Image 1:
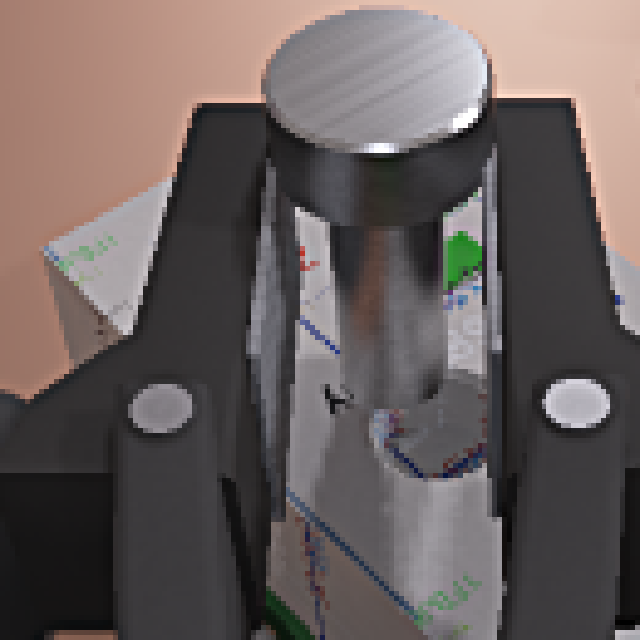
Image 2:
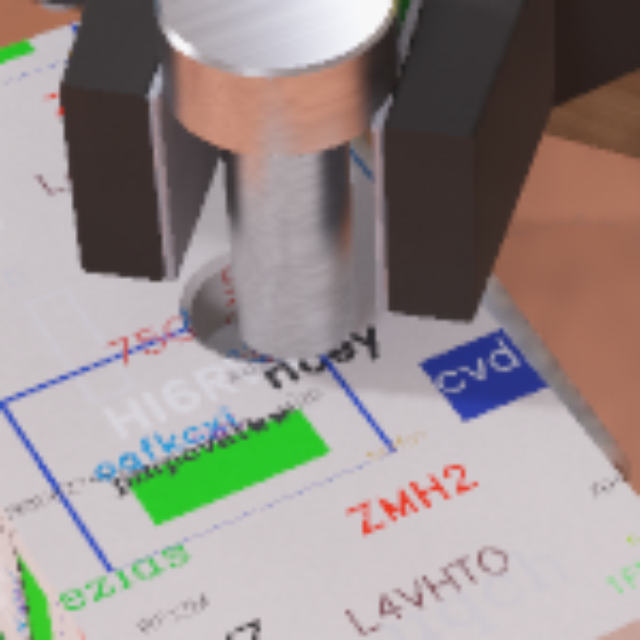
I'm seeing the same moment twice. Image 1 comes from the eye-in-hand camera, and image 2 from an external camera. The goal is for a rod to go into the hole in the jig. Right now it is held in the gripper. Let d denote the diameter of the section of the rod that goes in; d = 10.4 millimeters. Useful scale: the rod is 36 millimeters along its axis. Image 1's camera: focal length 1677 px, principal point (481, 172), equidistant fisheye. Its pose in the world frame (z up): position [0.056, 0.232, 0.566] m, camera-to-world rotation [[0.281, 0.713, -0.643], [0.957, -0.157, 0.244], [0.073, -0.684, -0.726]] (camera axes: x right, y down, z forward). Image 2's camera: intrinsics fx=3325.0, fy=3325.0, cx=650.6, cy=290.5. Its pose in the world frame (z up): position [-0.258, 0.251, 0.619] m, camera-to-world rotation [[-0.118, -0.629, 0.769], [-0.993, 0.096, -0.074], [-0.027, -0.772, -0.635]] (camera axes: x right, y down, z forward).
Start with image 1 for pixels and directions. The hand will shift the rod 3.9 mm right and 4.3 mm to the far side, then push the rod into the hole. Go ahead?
Not yet. That move goes the wrong way. Move the rod 3.9 mm right and 4.3 mm to the near side. Then slide it straight in.
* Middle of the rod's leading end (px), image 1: (394, 369)
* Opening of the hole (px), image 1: (437, 422)
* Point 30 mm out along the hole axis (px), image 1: (428, 191)
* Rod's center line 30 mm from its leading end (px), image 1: (380, 131)
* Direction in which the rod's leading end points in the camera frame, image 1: [0.00, 0.75, 0.66]
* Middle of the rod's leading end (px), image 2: (296, 316)
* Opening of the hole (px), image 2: (262, 303)
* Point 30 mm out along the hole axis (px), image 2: (245, 44)
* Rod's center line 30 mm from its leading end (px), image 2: (280, 53)
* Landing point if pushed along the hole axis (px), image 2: (297, 342)
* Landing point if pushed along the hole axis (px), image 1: (395, 390)
